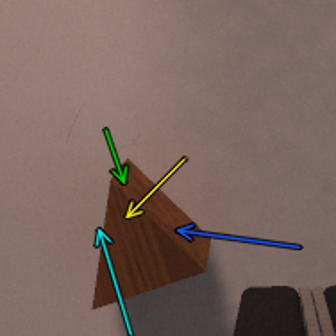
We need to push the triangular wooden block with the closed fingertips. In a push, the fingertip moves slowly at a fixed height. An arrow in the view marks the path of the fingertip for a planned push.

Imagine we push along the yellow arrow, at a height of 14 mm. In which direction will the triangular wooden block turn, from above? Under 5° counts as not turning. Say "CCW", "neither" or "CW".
CCW
